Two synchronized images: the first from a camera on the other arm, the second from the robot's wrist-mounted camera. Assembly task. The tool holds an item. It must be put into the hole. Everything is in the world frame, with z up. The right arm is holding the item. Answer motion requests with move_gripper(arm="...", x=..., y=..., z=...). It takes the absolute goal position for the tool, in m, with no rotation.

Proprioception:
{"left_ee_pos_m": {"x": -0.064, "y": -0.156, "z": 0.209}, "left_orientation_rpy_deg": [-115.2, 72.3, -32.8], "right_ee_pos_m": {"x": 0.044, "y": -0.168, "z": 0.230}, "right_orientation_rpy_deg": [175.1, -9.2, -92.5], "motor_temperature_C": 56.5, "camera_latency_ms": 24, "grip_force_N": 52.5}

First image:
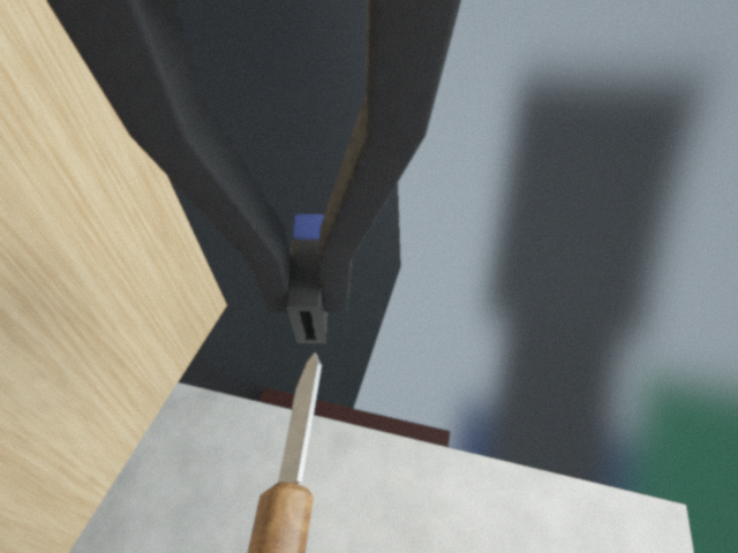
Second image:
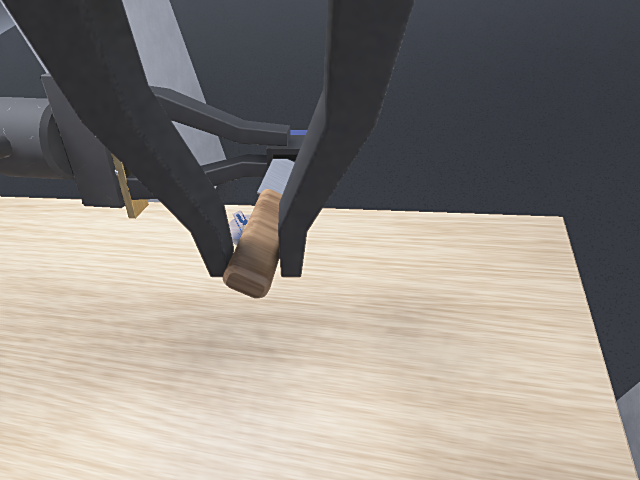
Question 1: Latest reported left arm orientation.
[-115.2, 72.3, -32.8]
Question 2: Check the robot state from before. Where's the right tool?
{"x": 0.044, "y": -0.168, "z": 0.230}
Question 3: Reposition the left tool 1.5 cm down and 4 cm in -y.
move_gripper(arm="left", x=-0.064, y=-0.196, z=0.194)
